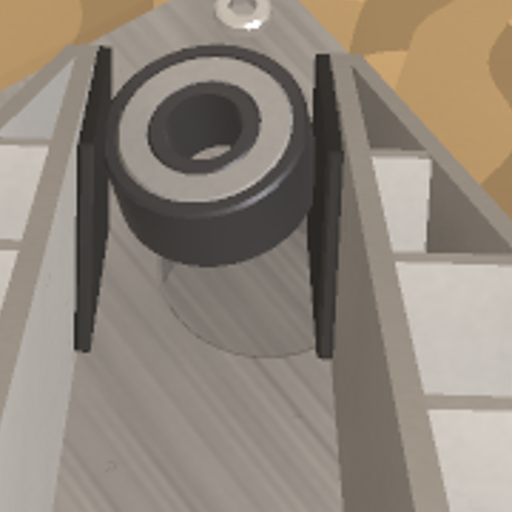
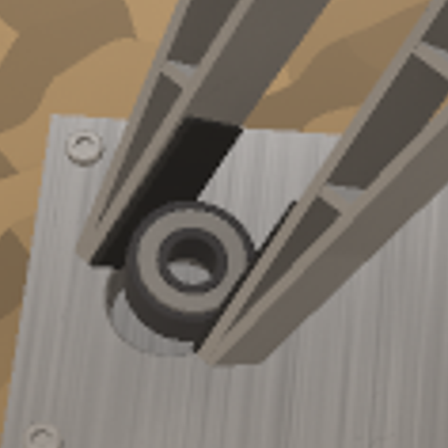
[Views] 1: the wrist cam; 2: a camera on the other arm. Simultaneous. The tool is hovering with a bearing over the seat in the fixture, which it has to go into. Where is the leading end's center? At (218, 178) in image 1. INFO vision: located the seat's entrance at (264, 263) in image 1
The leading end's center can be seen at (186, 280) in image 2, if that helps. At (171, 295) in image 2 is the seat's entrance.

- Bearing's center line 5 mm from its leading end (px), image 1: (208, 144)
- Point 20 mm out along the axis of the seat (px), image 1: (274, 126)
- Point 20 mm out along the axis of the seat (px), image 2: (164, 225)
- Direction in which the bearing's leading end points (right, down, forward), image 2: [-0.11, 0.30, 0.95]
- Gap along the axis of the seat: 11 mm
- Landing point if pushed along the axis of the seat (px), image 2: (189, 318)
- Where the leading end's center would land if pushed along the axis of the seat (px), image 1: (215, 253)
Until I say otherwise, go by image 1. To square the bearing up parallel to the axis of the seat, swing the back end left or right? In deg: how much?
Right, 10 degrees
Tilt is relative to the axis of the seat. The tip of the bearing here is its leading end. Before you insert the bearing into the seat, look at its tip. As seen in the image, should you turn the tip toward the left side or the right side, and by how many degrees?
The left side, 10 degrees
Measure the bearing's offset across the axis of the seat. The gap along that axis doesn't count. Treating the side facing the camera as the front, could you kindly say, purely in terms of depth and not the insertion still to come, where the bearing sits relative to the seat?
Behind it
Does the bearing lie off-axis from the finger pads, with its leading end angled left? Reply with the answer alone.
No
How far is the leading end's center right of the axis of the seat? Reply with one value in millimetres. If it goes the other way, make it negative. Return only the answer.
-4
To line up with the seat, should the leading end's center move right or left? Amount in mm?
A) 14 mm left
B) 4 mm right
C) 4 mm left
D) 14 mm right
B
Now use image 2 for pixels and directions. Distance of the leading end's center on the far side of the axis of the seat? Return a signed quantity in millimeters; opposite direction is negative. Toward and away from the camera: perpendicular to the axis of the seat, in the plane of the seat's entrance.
-4
